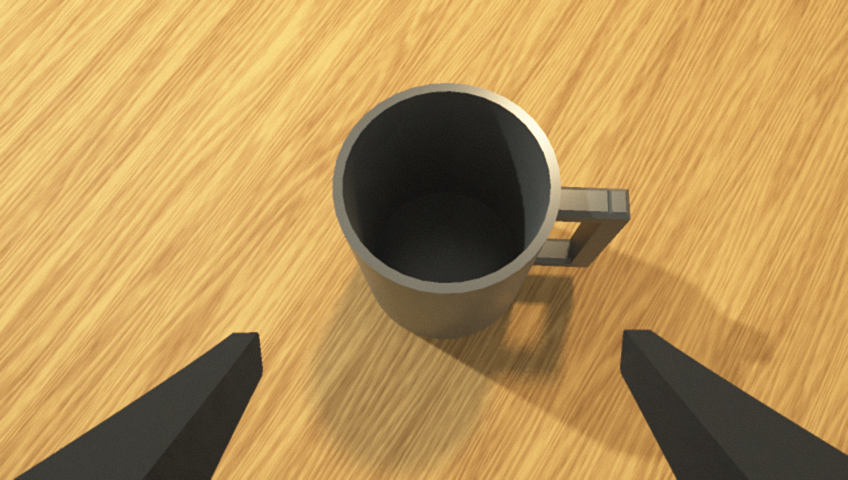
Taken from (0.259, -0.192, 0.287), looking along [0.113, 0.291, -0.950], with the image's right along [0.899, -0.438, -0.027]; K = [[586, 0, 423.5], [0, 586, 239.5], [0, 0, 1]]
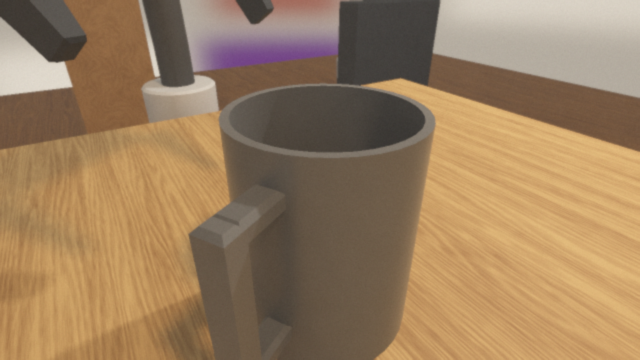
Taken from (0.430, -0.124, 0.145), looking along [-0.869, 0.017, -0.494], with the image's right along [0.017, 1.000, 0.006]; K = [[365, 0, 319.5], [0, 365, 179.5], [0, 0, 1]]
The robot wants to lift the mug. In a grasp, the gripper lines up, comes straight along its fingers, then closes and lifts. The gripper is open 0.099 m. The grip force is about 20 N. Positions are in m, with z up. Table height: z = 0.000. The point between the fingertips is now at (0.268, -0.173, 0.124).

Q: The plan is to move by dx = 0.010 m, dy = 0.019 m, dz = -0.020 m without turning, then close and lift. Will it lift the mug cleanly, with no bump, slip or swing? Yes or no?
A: No

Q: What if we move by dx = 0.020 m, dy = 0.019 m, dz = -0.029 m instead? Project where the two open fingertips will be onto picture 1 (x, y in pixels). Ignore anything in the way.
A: (320, 285) and (615, 282)

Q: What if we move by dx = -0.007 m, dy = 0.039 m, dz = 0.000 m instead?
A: (190, 242) and (526, 238)

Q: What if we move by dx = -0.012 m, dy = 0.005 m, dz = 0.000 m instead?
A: (214, 356) and (573, 353)

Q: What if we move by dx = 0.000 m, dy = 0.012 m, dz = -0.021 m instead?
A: (267, 327) and (581, 325)

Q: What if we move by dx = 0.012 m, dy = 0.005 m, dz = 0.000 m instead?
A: (295, 315) and (649, 313)

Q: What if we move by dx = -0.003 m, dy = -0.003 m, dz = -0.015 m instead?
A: (269, 373) and (601, 371)

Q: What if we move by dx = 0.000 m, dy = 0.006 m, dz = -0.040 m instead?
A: (288, 351) and (577, 349)
